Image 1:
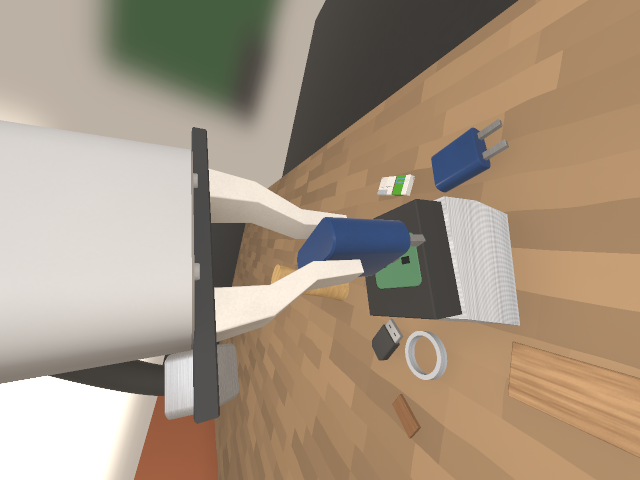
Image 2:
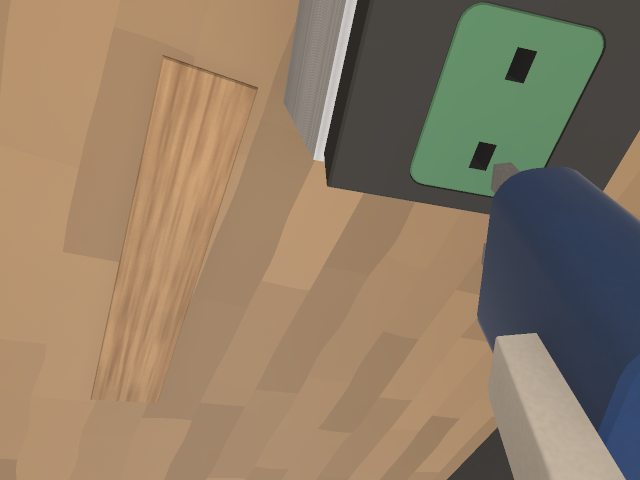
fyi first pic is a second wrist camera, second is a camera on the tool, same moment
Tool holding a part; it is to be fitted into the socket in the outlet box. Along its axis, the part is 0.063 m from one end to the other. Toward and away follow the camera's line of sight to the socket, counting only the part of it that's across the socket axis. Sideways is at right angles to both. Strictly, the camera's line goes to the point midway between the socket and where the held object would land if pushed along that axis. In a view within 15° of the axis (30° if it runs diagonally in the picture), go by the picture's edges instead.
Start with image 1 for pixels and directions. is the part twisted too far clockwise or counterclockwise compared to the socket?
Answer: counterclockwise
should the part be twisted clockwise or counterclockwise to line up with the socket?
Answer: clockwise
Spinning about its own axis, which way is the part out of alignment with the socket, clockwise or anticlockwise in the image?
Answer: It's out anticlockwise.
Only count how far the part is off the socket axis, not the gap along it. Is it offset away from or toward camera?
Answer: Toward
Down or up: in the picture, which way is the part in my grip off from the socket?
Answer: up
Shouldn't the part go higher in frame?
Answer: No
